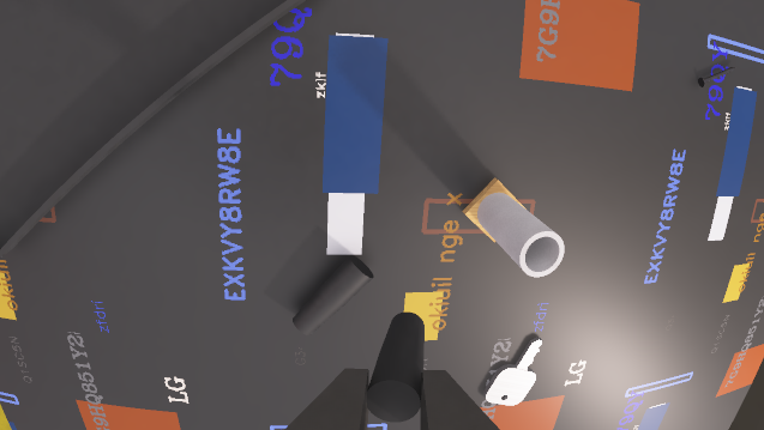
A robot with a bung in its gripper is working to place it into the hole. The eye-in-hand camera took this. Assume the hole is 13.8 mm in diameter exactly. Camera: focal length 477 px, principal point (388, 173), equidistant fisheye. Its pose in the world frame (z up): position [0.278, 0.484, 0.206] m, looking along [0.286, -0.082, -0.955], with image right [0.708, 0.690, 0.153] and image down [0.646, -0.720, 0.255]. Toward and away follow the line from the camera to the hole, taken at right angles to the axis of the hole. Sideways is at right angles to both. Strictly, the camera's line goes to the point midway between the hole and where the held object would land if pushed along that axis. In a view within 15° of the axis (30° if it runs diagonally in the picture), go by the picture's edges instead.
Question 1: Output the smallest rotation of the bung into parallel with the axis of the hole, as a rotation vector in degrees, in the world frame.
[-8, 14, 0]
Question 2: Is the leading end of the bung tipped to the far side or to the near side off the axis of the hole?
far side
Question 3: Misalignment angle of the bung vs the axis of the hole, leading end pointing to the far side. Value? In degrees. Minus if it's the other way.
12
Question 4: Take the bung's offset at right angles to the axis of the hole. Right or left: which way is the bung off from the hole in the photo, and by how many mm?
Left, 51 mm
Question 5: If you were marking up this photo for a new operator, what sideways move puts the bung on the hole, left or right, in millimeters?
Right, 51 mm
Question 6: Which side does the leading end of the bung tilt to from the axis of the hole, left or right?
right
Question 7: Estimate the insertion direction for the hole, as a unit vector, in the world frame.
[0.00, 0.00, -1.00]
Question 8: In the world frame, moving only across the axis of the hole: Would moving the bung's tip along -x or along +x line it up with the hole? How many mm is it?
+x, 25 mm
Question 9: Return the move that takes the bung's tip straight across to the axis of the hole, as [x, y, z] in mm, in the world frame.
[25.3, 46.9, 0.0]
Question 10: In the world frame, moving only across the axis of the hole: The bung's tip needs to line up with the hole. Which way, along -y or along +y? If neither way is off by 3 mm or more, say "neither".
+y
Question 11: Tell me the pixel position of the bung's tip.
(407, 326)
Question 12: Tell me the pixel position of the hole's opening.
(542, 254)
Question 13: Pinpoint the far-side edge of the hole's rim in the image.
(549, 267)
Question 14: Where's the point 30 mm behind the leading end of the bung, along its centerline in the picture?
(397, 380)
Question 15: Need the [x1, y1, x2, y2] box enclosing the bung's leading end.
[390, 311, 424, 341]
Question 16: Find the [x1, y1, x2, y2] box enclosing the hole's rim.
[525, 236, 559, 272]
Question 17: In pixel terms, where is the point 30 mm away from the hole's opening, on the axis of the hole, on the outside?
(584, 293)
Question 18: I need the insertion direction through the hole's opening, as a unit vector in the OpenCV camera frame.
[-0.15, -0.26, 0.95]
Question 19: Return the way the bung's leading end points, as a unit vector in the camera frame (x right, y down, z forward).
[0.13, -0.19, 0.97]
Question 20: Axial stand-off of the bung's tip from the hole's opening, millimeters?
11 mm
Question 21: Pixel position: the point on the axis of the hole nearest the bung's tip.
(557, 268)
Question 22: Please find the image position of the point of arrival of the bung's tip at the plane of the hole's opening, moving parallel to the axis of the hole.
(401, 308)
